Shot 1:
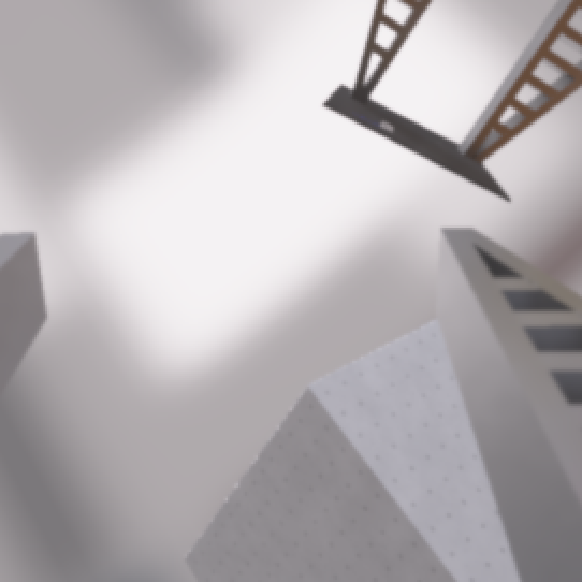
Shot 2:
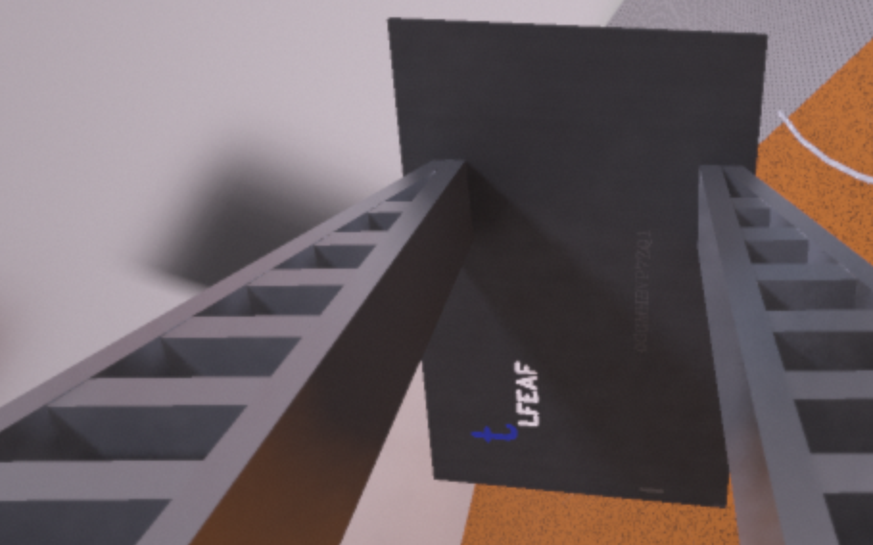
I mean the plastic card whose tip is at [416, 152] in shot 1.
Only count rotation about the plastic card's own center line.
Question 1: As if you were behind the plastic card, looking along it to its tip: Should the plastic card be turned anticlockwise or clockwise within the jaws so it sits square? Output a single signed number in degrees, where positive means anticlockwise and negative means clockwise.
5
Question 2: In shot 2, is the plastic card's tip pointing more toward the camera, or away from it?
Away
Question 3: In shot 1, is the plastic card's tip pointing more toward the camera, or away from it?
Toward
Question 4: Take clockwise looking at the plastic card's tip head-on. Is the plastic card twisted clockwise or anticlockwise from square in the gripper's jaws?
Anticlockwise
